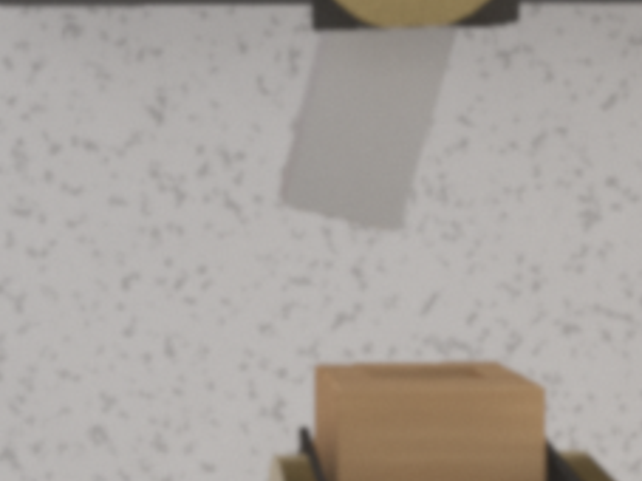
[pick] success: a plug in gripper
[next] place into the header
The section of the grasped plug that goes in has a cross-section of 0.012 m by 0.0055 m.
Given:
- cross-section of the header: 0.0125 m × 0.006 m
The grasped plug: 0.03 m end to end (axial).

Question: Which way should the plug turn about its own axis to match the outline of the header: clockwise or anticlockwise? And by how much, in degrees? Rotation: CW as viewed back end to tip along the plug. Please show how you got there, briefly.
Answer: Across its tip, its midline runs from (280, 202) to (391, 227)
Matched to the header, that would run from (280, 201) to (392, 227)
So it's rolled about 2° anticlockwise
Answer: clockwise, 2°

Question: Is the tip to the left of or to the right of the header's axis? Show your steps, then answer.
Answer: Tip at (336, 214), header at (423, 373)
Gap along the axis ≈ 18.0 mm
Pushed straight in, it lands at (335, 387)
Its miss has a component of 87.5 px to the left
Scale that way ≈ 9.43 px/mm
Offset = 87.5 / 9.43 = 9.3 mm
Answer: left

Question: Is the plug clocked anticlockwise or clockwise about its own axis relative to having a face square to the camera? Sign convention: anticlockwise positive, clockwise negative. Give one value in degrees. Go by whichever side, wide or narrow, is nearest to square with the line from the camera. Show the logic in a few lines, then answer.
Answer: Across its tip, its midline runs from (280, 202) to (391, 227)
Square to the camera, that would run from (280, 200) to (393, 230)
So it's rolled about 14° anticlockwise
Answer: 14

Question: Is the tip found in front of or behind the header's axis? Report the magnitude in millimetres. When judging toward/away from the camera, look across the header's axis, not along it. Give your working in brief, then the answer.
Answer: Tip at (336, 214), header at (423, 373)
Gap along the axis ≈ 18.0 mm
Pushed straight in, it lands at (335, 387)
Its miss has a component of 15.7 px toward the viewer
Scale that way ≈ 1.77 px/mm
Offset = 15.7 / 1.77 = 8.9 mm
Answer: in front, 8.9 mm

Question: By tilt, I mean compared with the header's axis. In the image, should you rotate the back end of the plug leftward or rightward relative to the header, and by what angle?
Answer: Leftward, 15°

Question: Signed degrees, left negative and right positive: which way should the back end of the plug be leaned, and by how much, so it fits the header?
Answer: -15°

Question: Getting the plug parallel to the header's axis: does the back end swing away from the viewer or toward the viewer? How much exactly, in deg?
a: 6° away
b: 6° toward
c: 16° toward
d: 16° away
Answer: a
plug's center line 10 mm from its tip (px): (362, 120)
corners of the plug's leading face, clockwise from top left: (276, 197), (385, 222), (398, 233), (284, 207)
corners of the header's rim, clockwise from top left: (361, 369), (470, 367), (487, 377), (373, 379)
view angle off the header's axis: 79°
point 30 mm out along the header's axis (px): (426, 100)
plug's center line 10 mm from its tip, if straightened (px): (336, 117)
